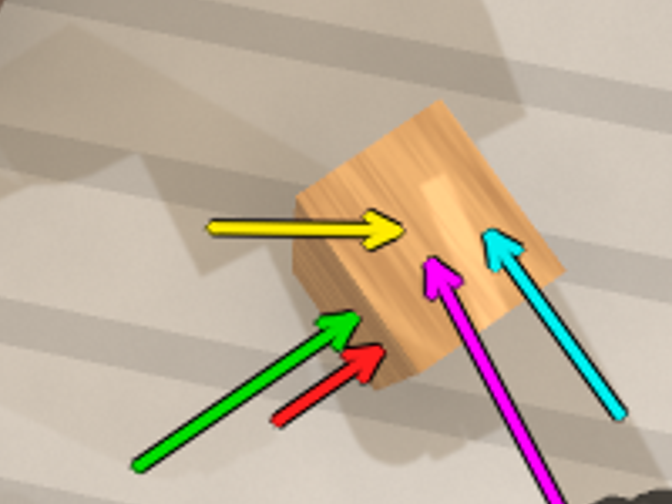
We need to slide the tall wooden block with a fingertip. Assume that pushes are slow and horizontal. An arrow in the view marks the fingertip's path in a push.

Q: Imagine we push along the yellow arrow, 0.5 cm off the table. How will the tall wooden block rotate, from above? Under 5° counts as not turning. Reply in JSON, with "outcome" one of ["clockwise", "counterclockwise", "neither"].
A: {"outcome": "clockwise"}
